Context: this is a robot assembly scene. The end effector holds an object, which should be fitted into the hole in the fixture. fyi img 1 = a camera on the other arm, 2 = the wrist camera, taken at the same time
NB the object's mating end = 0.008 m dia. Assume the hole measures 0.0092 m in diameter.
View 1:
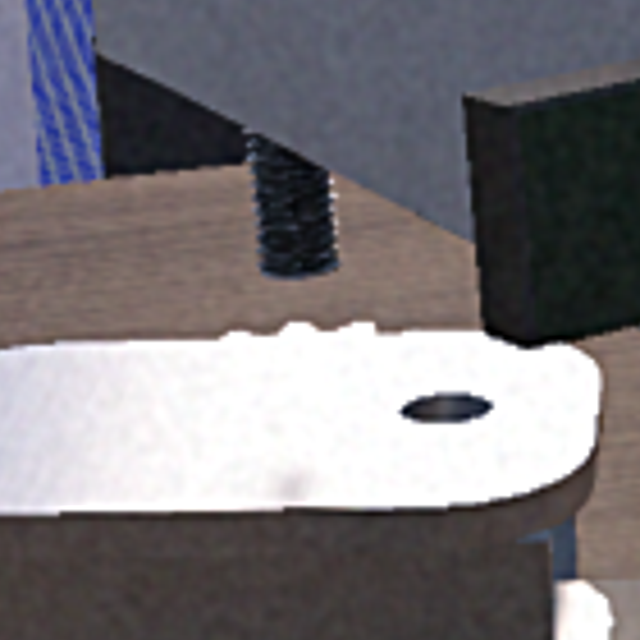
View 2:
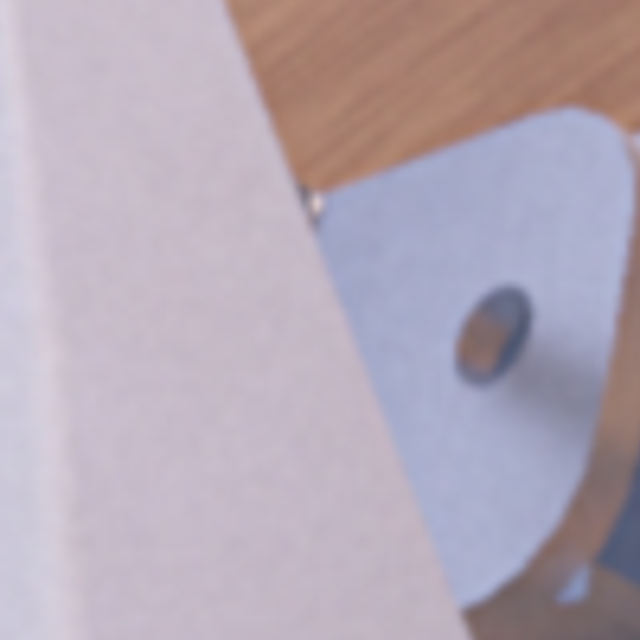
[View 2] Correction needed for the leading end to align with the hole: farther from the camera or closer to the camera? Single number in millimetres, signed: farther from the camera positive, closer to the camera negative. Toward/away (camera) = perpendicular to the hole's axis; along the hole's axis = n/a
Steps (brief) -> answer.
View 2: leading end at (294, 233), hole at (492, 335)
View 1: leading end at (299, 270), hole at (446, 408)
Let g be the gap along the axis, d the offset away from view 2's camera, and s the offset downward in view 2
s ≈ 1.1 mm
In view 2 it looks 18.1 mm out along the axis: 0.83 g + 0.56 d = 18.1
In view 1 it looks -13.1 mm across the axis (right is positive): -0.81 d - 0.59 s = -13.1
Solving: g = 11.4 mm, d = 15.4 mm
=> -15.4

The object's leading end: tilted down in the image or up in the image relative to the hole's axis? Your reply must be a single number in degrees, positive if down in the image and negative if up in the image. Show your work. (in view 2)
Leading end at (294, 233)
10 mm back along its center line: (201, 174)
If it were straight, that would be at (202, 179)
The difference has a component of 3.9 px up in the image
At about 12.02 px/mm, that's 3.9 / 12.02 = 0.3 mm
Its back end leans asin(0.3 / 10) = 2° that way, so its leading end points down in the image
=> 2
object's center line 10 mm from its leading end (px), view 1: (290, 167)
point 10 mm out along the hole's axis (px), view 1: (440, 305)
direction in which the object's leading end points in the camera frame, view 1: [0.08, 0.98, 0.16]
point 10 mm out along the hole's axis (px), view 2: (398, 279)
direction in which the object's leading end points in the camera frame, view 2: [0.81, 0.54, 0.25]
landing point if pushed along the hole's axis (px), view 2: (396, 294)
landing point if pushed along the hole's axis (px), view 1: (307, 386)
